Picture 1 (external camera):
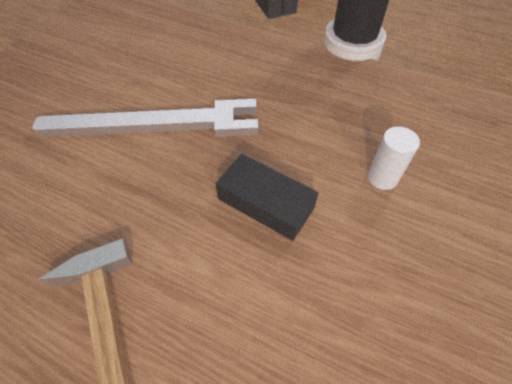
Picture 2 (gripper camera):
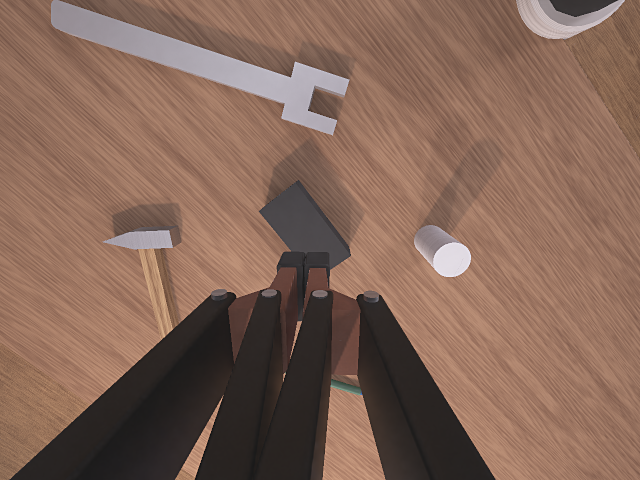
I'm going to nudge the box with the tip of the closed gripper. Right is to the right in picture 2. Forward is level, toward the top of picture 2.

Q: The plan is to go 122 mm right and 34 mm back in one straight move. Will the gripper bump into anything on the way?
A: No
